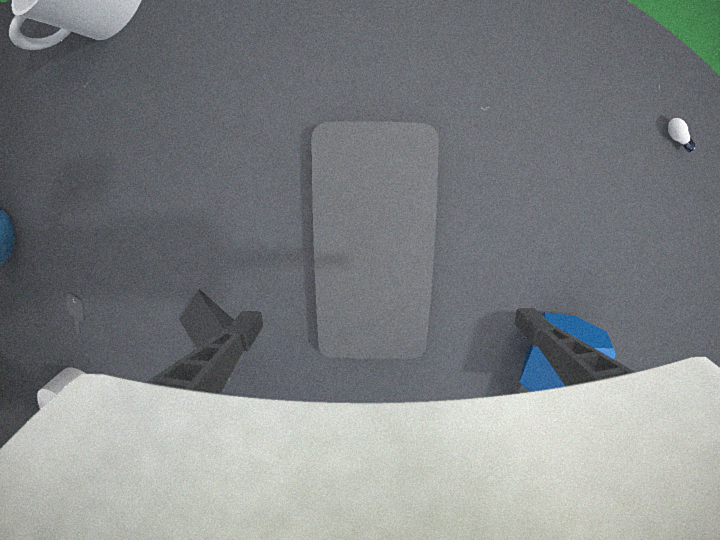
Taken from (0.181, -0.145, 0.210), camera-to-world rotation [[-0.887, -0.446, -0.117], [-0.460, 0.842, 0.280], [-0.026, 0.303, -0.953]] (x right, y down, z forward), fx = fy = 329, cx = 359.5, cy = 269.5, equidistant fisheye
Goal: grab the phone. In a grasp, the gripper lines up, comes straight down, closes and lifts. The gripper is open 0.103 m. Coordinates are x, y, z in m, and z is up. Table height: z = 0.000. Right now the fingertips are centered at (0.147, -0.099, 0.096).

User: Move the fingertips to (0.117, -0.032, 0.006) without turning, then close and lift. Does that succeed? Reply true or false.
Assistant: false
